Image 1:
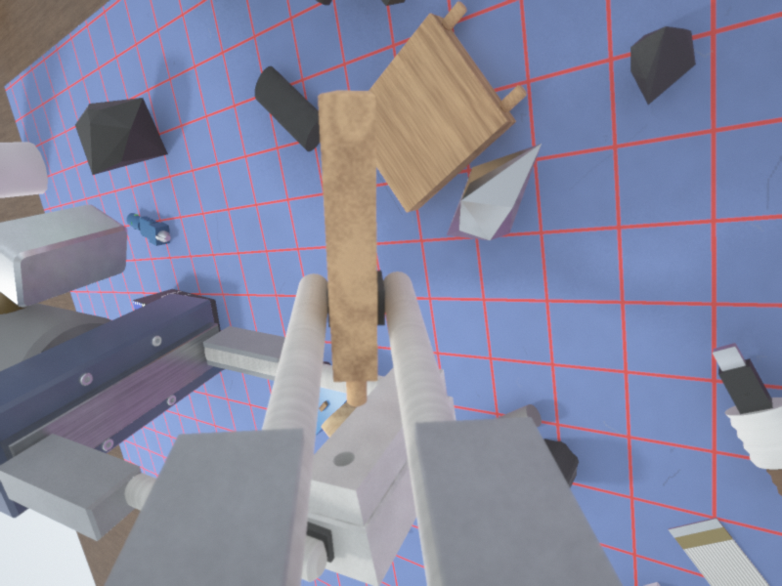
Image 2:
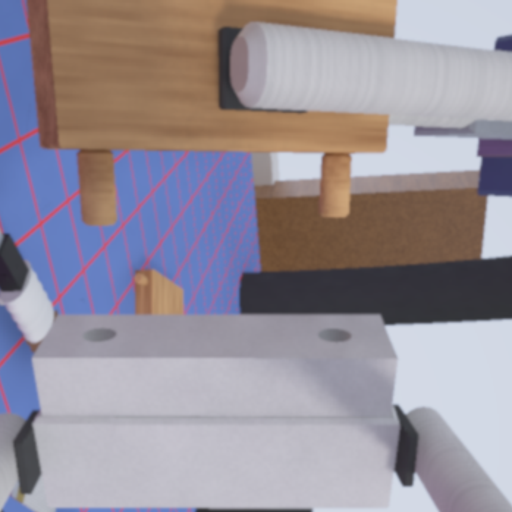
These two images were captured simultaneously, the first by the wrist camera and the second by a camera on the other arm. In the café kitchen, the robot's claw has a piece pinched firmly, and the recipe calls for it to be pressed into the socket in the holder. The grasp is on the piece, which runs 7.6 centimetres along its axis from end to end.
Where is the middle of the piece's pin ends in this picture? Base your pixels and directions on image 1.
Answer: [358, 357]

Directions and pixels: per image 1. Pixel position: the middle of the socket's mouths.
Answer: [379, 415]

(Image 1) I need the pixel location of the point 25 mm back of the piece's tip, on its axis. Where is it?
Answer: [356, 283]

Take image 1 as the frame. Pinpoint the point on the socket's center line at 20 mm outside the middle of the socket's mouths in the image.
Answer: [368, 360]

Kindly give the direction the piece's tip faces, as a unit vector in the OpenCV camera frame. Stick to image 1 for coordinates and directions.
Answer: [0.00, 0.91, 0.40]

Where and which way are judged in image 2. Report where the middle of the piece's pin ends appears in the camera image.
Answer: [226, 220]

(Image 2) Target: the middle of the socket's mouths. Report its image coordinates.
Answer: [217, 335]

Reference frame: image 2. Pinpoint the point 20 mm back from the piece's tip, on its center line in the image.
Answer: [226, 88]

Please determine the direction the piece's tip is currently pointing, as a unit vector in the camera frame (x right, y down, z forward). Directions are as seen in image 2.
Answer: [-0.01, 0.93, 0.36]

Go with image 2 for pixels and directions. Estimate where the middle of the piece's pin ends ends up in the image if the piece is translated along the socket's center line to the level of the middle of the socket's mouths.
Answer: [228, 340]

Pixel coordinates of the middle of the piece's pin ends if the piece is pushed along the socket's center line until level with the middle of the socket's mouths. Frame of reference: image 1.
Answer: [370, 418]

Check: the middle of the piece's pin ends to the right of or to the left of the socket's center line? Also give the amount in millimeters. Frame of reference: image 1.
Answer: left, 3.1 mm

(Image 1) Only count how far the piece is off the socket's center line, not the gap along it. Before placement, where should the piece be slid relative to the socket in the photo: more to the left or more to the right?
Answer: It should be slid more to the right.

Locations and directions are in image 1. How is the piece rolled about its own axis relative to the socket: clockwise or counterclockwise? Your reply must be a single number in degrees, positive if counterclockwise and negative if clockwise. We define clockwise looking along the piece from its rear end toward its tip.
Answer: 29

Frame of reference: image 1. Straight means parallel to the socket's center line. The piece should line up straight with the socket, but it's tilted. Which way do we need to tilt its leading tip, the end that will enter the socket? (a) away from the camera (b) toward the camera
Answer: b

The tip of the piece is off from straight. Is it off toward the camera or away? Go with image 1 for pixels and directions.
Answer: away

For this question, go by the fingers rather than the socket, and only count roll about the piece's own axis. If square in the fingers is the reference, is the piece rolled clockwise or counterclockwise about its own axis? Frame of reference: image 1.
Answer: clockwise

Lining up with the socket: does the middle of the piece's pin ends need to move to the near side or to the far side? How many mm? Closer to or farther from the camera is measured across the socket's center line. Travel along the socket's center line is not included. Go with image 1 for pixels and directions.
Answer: far side, 0.5 mm
